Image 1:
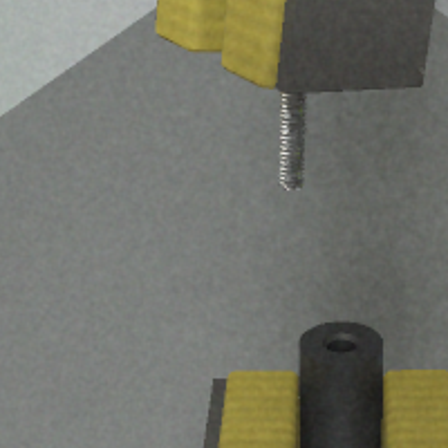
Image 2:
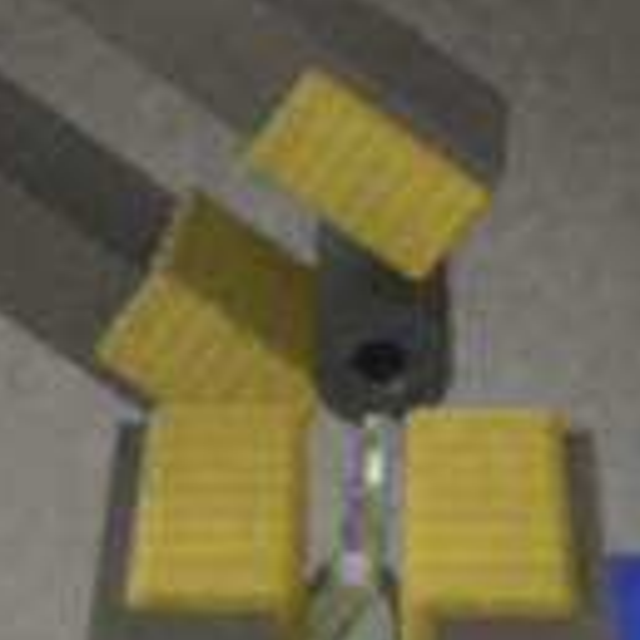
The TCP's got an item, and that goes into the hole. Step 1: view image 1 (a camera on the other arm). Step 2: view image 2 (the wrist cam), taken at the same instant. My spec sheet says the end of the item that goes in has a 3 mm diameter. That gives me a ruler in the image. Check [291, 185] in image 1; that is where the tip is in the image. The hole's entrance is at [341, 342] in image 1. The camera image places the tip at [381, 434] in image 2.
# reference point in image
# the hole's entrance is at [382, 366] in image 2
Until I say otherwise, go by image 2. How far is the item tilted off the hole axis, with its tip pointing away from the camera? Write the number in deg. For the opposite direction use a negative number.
0
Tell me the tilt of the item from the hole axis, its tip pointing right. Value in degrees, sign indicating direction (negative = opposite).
4
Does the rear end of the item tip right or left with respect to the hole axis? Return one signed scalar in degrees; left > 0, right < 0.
4
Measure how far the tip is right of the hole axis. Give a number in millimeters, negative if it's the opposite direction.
0.0
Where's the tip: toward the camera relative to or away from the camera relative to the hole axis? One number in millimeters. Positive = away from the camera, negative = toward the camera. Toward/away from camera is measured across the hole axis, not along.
-7.3
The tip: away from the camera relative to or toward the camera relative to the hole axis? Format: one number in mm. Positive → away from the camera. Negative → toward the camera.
-7.3
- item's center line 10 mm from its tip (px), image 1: [293, 107]
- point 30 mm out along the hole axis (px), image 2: [382, 578]
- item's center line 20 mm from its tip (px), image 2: [355, 596]
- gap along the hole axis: 24.0 mm
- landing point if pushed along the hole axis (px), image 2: [381, 279]
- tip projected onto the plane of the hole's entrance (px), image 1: [294, 360]
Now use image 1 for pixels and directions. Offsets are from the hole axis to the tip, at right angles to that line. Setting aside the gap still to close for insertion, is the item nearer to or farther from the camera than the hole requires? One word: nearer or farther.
nearer
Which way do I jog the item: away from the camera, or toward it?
away
